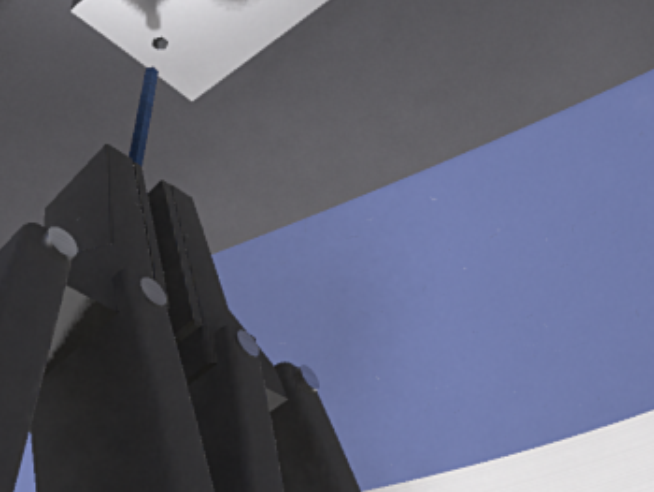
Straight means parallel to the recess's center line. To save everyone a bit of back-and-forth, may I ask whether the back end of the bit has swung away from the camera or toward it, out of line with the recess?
Toward

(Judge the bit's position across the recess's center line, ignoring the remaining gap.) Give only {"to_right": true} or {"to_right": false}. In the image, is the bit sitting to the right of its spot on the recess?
{"to_right": false}

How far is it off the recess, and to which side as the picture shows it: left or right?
1.8 mm to the left

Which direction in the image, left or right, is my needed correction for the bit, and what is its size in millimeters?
Right, 1.8 mm

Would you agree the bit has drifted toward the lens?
Yes

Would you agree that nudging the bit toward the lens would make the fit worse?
Yes

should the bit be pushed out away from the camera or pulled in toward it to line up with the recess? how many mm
pushed out away from the camera, 1.6 mm

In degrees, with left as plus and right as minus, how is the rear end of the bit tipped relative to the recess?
+5°

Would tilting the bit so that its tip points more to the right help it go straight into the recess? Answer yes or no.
no

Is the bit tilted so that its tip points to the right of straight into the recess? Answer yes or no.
yes
